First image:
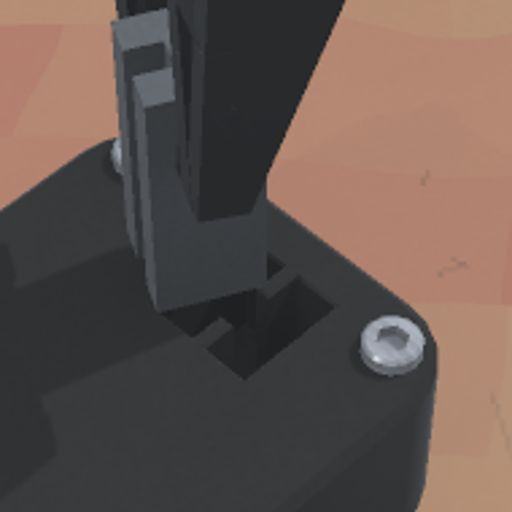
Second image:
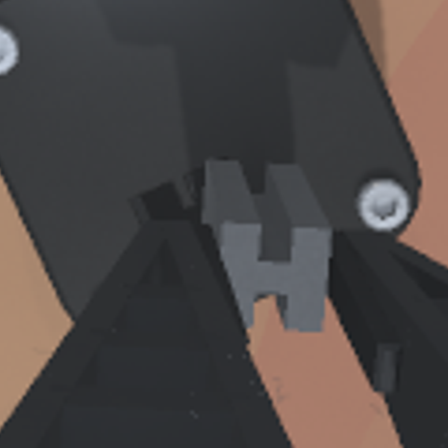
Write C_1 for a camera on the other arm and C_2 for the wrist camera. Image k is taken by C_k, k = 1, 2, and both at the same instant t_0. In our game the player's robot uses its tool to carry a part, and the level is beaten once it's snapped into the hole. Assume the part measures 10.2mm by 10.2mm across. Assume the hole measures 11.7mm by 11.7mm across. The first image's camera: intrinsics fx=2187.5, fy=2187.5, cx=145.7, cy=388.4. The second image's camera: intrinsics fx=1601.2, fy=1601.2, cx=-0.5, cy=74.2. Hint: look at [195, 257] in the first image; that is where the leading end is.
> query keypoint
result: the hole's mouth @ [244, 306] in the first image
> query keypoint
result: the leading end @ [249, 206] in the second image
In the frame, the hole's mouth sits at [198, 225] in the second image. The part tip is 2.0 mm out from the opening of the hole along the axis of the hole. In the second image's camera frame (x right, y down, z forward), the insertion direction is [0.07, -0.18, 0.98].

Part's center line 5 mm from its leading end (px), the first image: [194, 222]
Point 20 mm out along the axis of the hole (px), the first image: [243, 157]
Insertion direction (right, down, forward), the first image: [0.04, 0.59, 0.81]
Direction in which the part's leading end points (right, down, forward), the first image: [0.04, 0.59, 0.81]
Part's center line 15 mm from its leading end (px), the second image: [261, 243]
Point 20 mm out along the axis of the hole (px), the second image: [210, 278]
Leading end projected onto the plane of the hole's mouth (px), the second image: [247, 202]
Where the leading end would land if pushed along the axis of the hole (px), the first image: [196, 271]

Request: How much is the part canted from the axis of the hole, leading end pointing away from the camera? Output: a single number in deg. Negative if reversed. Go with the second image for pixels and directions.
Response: 0

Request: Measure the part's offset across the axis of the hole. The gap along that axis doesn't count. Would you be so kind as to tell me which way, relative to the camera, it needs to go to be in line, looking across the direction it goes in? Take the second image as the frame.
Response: Away from the camera

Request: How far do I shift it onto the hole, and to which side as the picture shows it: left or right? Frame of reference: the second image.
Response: 5.9 mm to the left

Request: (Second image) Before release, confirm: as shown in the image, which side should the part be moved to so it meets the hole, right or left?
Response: Left

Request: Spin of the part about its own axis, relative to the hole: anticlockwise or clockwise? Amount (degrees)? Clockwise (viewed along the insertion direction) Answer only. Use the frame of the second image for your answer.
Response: Clockwise, 27°

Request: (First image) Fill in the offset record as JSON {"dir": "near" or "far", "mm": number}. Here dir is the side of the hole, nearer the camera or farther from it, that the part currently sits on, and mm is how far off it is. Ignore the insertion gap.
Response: {"dir": "far", "mm": 4.2}

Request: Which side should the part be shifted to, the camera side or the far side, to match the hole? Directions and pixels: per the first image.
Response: The camera side, 4.2 mm.
